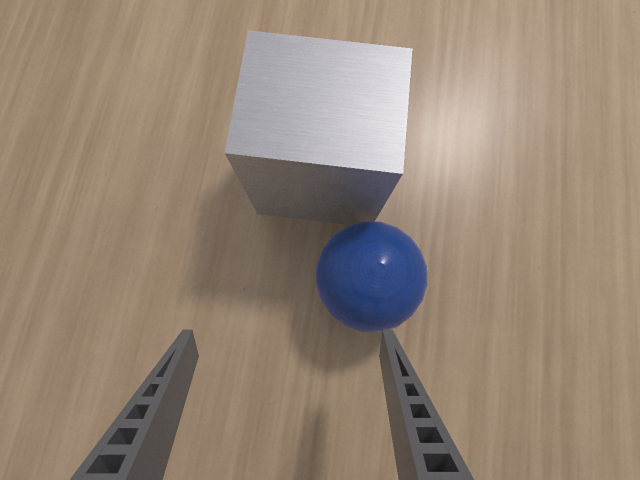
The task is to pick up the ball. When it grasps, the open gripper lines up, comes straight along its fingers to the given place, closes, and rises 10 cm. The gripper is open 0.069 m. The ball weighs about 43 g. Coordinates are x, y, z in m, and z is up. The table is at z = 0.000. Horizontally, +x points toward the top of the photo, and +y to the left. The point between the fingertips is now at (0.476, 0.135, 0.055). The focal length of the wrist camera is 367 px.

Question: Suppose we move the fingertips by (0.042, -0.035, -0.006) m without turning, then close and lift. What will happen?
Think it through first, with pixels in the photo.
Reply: Open fingertips: (291, 237) and (458, 237)
Their height above the table: 0.050 m
Way in: clear.
The fingers overlap it by 0.010 m from their tips.
They meet a corner or a slope.
That's too steep for friction to hold.
Answer: It slips out of the fingers as they lift.
